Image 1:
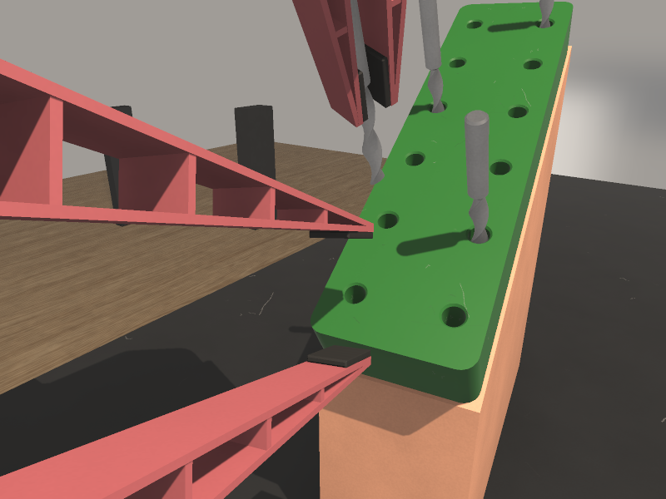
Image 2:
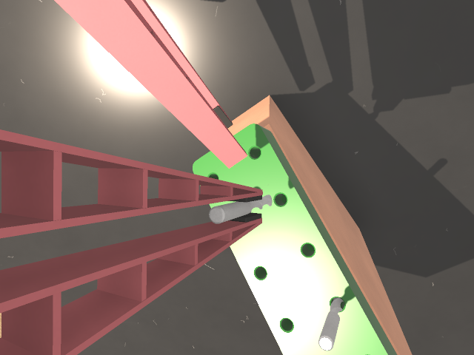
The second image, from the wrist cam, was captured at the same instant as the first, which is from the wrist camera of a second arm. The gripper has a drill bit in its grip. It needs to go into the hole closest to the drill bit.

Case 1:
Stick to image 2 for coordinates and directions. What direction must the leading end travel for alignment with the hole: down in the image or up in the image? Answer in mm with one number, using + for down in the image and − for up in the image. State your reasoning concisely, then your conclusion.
Leading end at (269, 200), hole at (280, 199)
Gap along the axis ≈ 20.7 mm
Pushed straight in, it lands at (279, 198)
Its miss has a component of 1.0 px up in the image
Scale that way ≈ 1.71 px/mm
Offset = 1.0 / 1.71 = 0.6 mm
Answer: 0.6

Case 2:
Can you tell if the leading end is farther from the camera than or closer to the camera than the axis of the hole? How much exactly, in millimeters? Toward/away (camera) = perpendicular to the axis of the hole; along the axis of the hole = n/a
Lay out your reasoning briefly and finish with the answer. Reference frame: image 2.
Image 2: leading end at (269, 200), hole at (280, 199)
Image 1: leading end at (377, 179), hole at (387, 219)
Let g be the gap along the axis, d the offset away from image 2's camera, and s the offset downward in image 2
s ≈ -0.6 mm
In image 2 it looks 5.7 mm out along the axis: 0.26 g + 0.96 d + 0.01 s = 5.7
In image 1 it looks 13.5 mm out along the axis: 0.68 g - 0.55 d + 0.49 s = 13.5
Solving: g = 20.6 mm, d = 0.4 mm
Answer: farther, 0.4 mm

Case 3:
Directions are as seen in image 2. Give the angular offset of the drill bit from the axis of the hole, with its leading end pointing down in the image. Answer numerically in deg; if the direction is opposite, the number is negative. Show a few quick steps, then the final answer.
Leading end at (269, 200)
50 mm back along its center line: (231, 210)
If it were straight, that would be at (231, 206)
The difference has a component of 4.5 px down in the image
At about 2.59 px/mm, that's 4.5 / 2.59 = 1.7 mm
Its rear end leans asin(1.7 / 50) = 2° that way, so its leading end points up in the image
Answer: -2
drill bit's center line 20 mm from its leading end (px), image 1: (368, 129)
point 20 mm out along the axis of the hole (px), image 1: (378, 179)
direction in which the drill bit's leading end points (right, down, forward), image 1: [0.20, 0.64, 0.74]
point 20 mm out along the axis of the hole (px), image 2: (270, 201)
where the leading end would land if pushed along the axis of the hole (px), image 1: (386, 221)

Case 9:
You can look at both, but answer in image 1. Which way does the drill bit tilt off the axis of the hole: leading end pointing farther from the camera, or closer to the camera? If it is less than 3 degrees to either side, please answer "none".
none
